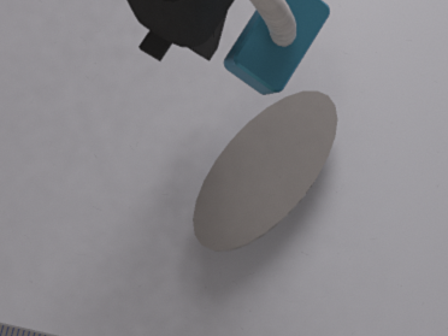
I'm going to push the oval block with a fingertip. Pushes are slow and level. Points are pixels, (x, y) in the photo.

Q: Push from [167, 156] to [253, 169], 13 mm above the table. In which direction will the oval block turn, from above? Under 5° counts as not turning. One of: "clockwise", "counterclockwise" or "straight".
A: straight
